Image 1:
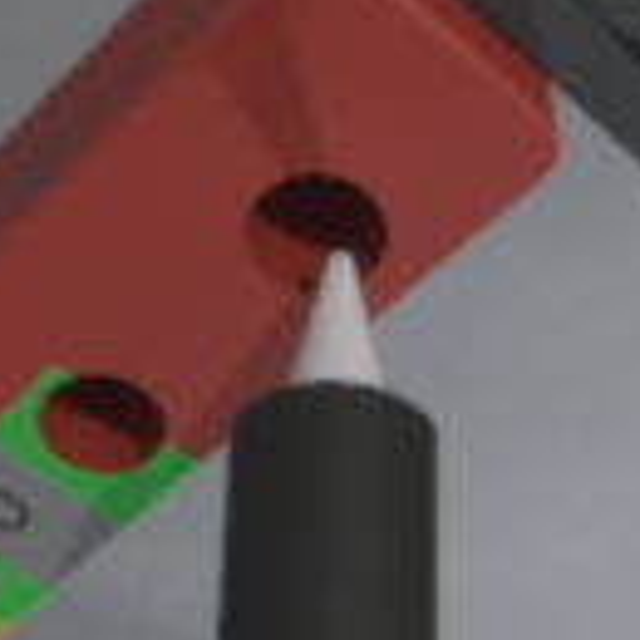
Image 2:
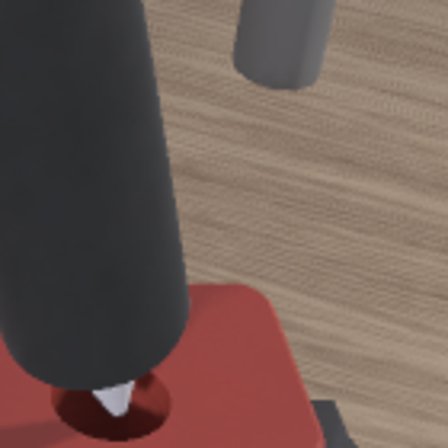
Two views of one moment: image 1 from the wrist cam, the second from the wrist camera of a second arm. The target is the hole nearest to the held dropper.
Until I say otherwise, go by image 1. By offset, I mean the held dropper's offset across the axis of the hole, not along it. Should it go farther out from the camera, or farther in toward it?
Farther in toward the camera, 1.6 mm.

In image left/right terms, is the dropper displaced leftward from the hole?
No

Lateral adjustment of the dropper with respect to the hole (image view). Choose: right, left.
Left

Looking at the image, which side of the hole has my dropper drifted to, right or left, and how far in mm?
Right, 2.1 mm

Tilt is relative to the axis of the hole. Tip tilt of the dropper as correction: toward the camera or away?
As correction, the tip should be tilted 22° away from the camera.

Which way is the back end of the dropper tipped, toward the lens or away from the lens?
Away from the lens

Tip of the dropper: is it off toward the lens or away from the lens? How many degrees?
Toward the lens, 22°
